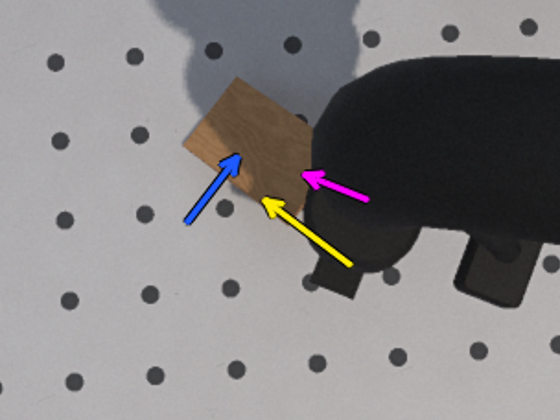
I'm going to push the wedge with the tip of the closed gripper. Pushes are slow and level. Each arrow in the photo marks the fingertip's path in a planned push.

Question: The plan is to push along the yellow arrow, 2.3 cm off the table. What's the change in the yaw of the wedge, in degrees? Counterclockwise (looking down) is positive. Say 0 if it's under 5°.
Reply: -26
